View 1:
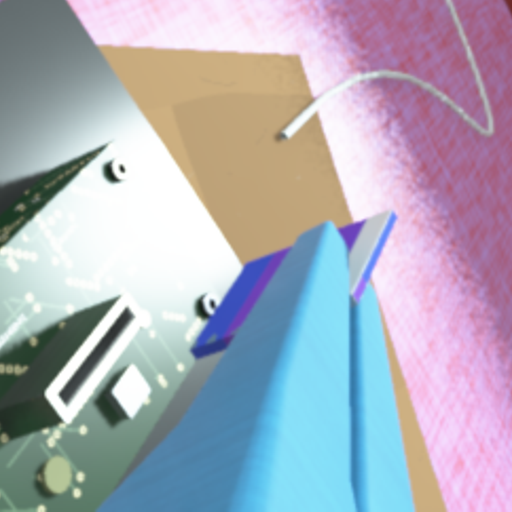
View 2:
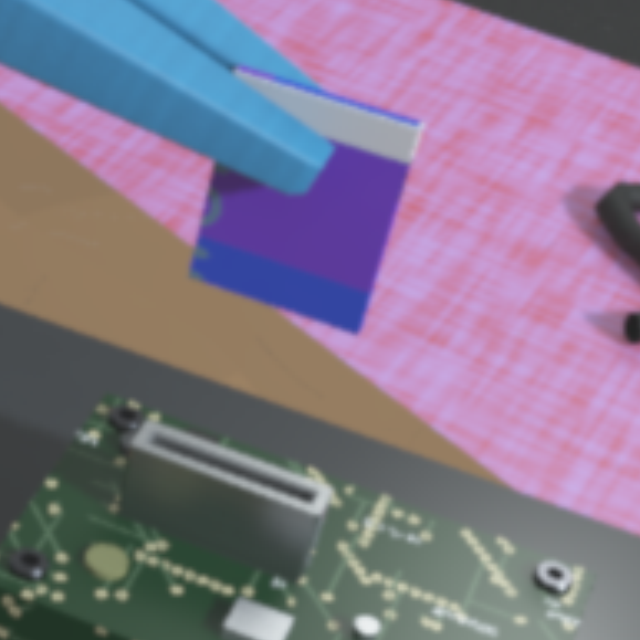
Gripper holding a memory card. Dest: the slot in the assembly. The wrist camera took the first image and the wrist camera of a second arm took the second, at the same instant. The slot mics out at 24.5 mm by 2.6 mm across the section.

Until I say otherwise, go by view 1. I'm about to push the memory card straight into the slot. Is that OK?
Yes. It's lined up and straight, so guide it straight in.
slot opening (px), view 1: (99, 353)
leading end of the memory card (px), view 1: (221, 308)
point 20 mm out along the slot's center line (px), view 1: (182, 323)
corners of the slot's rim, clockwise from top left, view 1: (127, 306), (134, 316), (67, 406), (58, 394)
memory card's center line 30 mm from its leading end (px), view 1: (366, 257)
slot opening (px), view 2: (231, 466)
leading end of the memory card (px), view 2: (273, 303)
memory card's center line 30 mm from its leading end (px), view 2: (324, 109)
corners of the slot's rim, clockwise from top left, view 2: (155, 431), (315, 491), (310, 502), (148, 441)
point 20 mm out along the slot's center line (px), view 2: (260, 356)
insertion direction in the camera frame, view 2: [-0.08, 0.75, 0.66]
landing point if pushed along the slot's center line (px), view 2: (231, 465)
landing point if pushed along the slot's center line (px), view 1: (98, 352)
